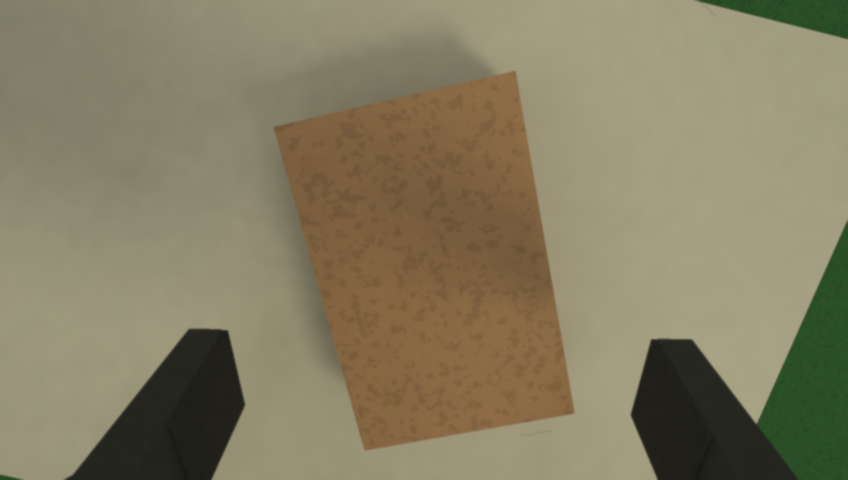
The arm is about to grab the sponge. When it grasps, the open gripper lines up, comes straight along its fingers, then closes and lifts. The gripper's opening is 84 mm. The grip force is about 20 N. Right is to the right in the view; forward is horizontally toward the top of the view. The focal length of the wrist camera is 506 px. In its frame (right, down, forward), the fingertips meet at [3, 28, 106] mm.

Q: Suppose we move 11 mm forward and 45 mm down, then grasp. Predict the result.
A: It's held firmly, and lifts cleanly.

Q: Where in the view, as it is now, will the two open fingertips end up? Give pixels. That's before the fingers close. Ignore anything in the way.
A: [293, 262] and [582, 267]

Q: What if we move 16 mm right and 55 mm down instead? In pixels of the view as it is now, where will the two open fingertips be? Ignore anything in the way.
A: [355, 286] and [624, 291]
